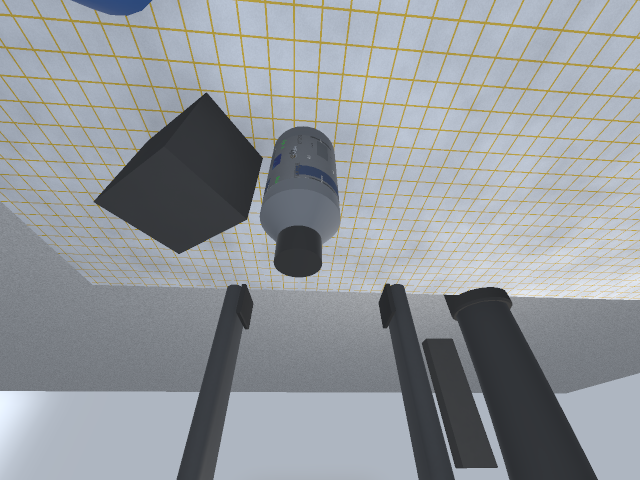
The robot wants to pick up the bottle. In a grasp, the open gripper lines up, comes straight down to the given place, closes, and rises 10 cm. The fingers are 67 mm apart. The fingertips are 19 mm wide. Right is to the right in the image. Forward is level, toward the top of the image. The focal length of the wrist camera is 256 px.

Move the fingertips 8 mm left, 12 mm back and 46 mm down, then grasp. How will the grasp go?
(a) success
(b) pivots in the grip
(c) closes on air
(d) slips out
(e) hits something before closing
a

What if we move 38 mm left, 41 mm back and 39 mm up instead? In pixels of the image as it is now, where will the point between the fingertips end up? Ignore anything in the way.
[244, 398]

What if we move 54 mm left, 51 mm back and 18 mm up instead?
[228, 363]

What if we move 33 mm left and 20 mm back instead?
[257, 312]

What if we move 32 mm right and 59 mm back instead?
[363, 337]

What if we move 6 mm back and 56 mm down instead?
[316, 223]

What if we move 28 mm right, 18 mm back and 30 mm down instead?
[360, 265]

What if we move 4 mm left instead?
[307, 294]

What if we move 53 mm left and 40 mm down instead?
[230, 236]
